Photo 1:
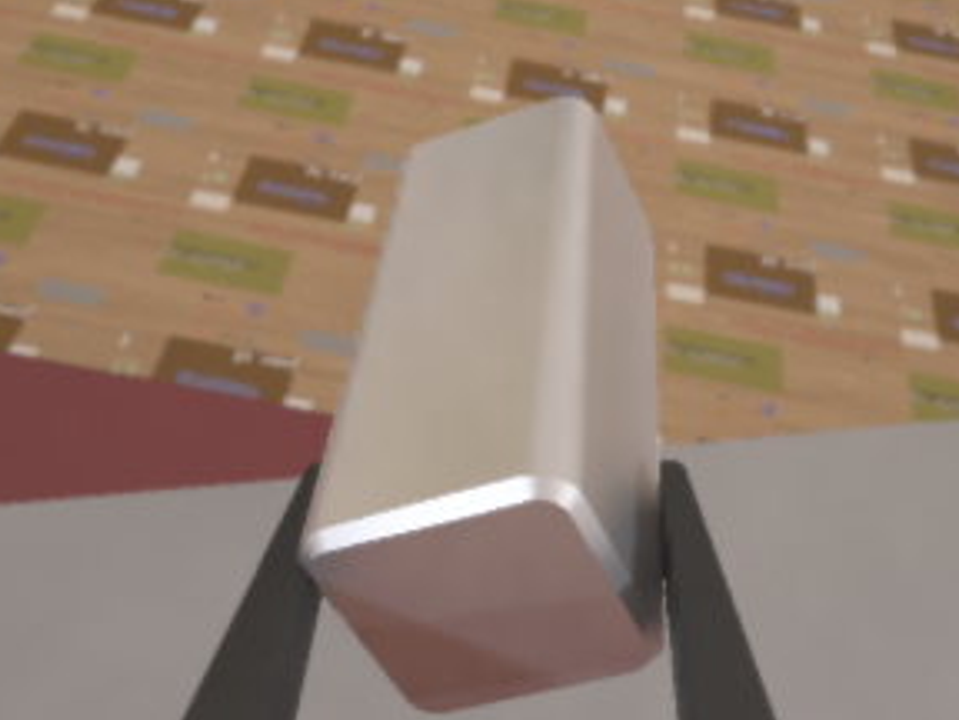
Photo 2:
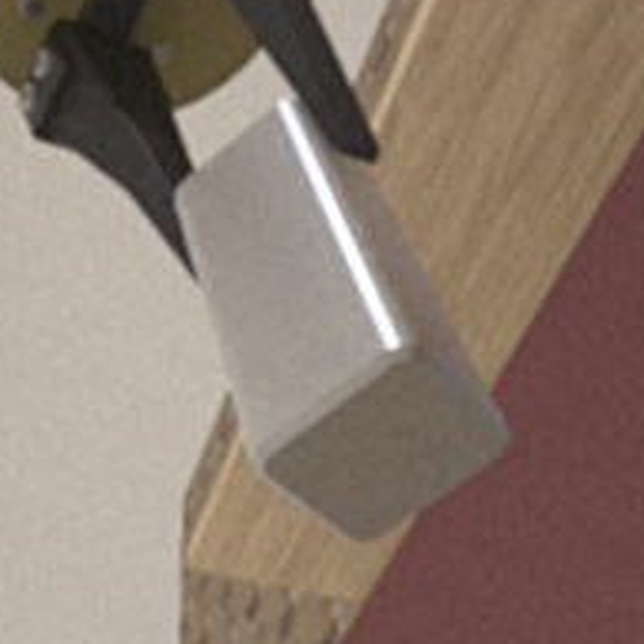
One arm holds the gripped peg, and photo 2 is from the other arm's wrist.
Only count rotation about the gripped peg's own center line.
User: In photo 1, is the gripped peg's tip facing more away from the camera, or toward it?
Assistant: away
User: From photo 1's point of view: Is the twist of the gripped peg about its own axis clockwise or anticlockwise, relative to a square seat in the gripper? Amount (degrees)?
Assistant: 22.6° anticlockwise
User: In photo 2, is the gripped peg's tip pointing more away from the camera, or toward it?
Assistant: toward
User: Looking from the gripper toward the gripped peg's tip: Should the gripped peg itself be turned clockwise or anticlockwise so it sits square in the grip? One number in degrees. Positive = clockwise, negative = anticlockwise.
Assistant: 22.6
